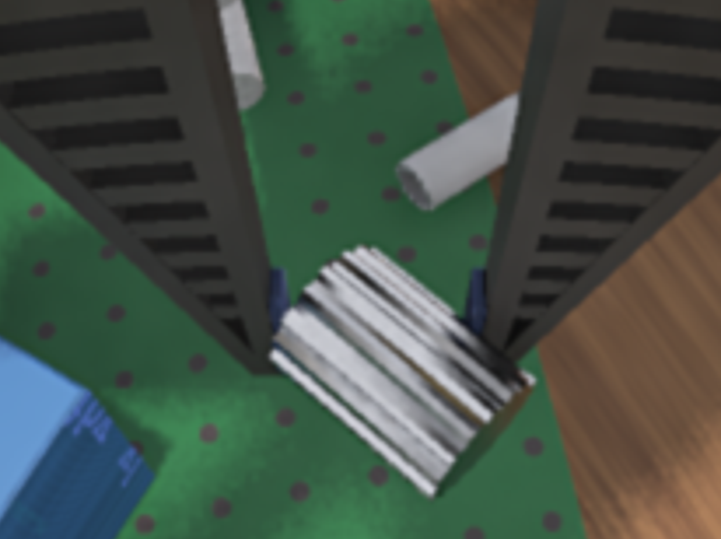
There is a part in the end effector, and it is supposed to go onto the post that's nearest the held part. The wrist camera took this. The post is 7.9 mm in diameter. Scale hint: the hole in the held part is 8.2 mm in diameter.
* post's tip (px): (232, 93)
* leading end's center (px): (324, 307)
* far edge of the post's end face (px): (237, 111)
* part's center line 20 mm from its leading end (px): (461, 422)
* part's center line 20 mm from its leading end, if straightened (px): (368, 474)
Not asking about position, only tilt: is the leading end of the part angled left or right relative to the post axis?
left
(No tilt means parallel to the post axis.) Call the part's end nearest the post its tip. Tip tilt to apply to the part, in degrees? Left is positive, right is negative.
-33°
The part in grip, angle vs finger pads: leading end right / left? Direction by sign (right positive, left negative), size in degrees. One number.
-47
